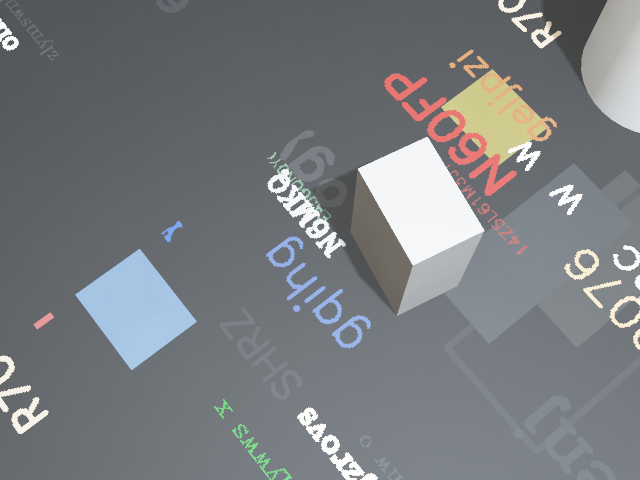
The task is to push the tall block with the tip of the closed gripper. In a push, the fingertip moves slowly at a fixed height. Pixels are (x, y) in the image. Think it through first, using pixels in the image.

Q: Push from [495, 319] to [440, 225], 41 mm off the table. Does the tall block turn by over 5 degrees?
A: Center of mass: [411, 231]
Looking along the push, its line passes 12 mm right of the center of mass.
Pushing on the right turns it counterclockwise.
Answer: Yes
